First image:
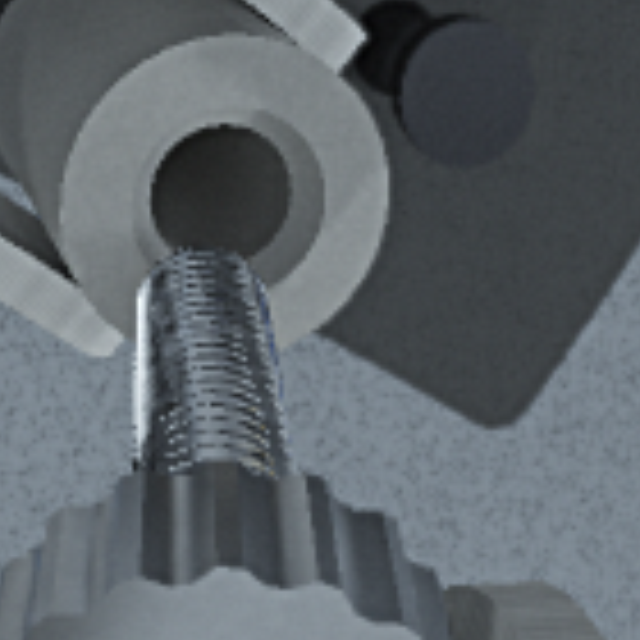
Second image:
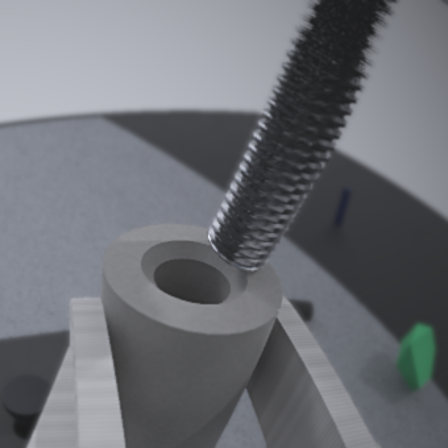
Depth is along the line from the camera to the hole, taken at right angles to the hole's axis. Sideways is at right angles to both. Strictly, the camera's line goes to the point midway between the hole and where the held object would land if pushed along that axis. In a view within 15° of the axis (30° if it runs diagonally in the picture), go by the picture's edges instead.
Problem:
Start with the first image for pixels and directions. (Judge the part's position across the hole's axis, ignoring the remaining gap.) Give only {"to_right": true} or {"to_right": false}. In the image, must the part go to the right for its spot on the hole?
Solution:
{"to_right": true}

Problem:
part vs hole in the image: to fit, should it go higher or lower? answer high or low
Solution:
high

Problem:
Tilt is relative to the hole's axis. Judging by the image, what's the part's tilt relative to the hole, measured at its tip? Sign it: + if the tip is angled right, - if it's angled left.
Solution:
16°

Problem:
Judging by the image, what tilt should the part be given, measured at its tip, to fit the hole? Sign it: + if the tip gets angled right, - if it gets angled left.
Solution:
-16°
